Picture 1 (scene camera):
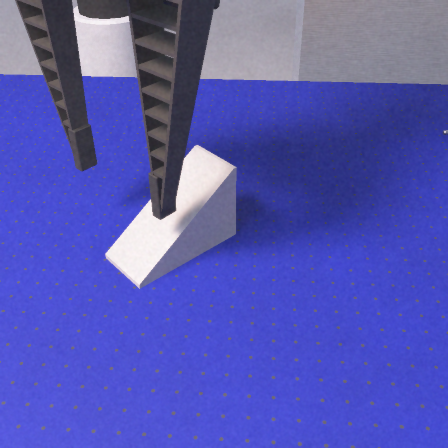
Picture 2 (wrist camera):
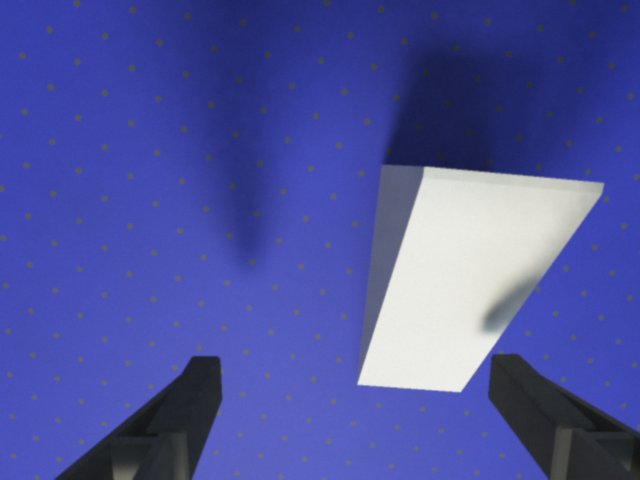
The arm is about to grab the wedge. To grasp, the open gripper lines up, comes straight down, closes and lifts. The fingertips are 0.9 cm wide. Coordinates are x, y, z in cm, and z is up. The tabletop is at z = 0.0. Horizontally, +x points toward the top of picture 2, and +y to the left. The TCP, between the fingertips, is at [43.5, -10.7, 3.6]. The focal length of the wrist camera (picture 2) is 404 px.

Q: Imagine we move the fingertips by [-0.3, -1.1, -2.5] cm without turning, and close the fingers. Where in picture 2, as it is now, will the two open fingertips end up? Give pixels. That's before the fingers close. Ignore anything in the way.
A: [278, 341] and [489, 340]

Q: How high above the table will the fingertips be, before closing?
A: 1.1 cm

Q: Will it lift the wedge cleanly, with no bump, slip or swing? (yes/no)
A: yes
